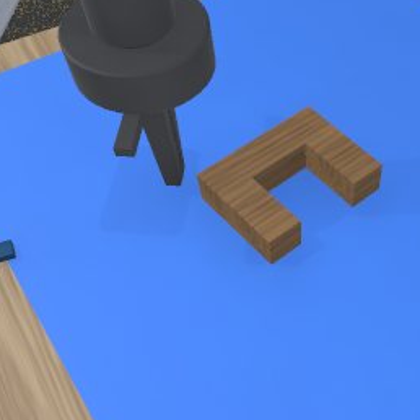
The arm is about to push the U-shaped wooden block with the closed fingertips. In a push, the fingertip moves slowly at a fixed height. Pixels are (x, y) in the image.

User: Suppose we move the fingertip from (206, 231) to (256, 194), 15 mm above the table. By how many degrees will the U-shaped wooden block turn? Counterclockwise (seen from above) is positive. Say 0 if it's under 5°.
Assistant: 0
